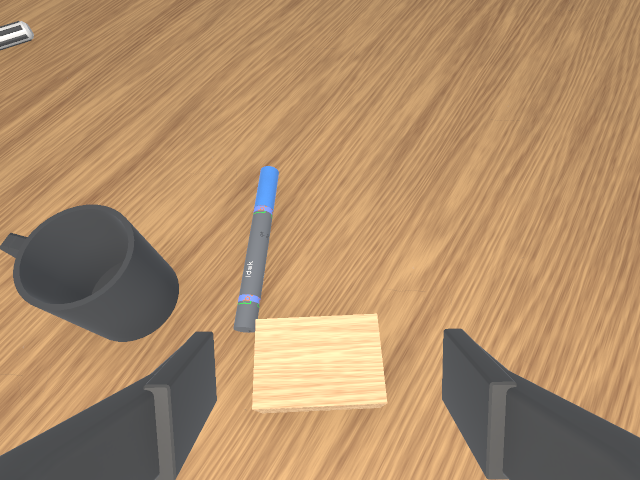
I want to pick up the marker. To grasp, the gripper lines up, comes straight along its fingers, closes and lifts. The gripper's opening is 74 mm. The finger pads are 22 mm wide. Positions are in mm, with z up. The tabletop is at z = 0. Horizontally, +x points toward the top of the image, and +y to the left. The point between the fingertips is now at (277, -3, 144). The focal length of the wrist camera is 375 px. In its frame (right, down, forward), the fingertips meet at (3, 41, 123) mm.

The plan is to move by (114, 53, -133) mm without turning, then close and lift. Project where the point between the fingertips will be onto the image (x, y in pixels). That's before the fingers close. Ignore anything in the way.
(259, 243)

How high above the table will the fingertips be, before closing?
11 mm

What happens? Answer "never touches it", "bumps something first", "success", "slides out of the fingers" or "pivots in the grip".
success

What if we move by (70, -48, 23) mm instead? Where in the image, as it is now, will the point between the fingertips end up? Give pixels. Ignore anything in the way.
(460, 151)

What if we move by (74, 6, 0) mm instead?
(311, 181)

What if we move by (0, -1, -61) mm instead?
(331, 388)

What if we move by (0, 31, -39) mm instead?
(254, 382)
